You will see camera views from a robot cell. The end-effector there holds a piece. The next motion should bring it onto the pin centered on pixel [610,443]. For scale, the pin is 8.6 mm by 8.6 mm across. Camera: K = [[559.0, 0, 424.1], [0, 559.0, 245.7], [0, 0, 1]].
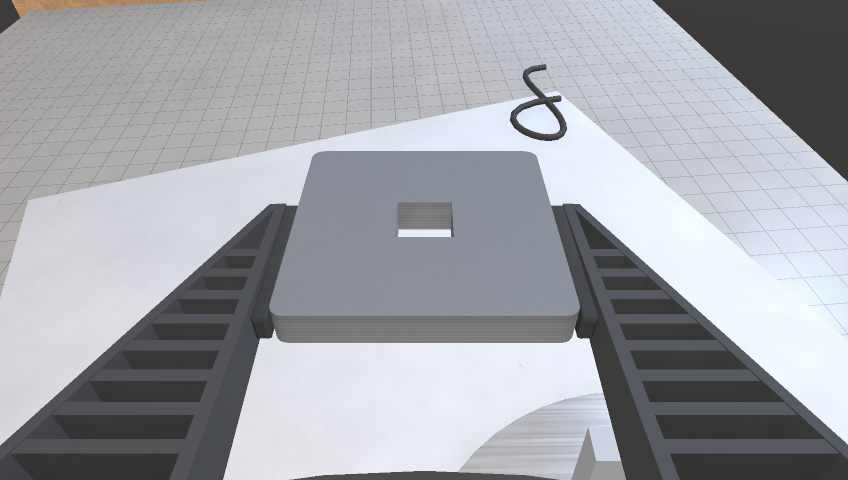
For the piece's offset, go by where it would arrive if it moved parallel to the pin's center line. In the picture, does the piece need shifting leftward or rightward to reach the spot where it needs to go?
It needs shifting rightward.

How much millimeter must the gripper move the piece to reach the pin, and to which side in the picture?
40.8 mm to the right

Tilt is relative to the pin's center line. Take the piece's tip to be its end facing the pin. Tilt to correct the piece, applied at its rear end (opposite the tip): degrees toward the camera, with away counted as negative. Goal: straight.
2°

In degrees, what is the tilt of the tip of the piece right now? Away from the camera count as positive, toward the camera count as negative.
-2°
